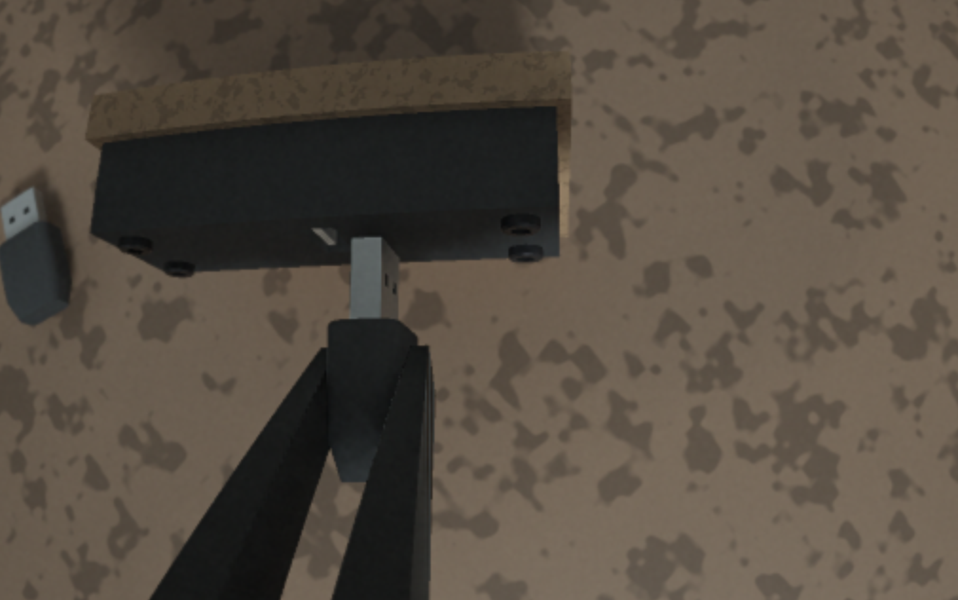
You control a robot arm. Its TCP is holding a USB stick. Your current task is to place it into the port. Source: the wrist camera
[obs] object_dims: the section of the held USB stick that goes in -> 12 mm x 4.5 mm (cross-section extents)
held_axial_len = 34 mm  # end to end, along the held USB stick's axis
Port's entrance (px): (329, 240)
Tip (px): (376, 247)
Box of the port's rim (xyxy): [300, 227, 355, 252]
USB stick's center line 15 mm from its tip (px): (375, 349)
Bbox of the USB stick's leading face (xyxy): [350, 235, 399, 258]
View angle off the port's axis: 74°
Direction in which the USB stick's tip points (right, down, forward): [-0.04, -0.98, 0.20]
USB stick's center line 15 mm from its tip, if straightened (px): (374, 349)
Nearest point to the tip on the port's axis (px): (328, 254)
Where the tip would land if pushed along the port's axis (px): (376, 233)
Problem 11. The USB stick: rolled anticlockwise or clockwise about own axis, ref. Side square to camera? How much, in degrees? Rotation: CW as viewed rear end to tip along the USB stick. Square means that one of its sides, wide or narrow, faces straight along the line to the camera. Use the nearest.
14° anticlockwise
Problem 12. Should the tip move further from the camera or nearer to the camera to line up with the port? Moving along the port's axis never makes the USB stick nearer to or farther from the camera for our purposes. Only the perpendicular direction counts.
Further
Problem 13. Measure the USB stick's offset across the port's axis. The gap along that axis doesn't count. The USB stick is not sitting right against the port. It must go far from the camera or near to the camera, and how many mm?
Far from the camera, by 4.9 mm.
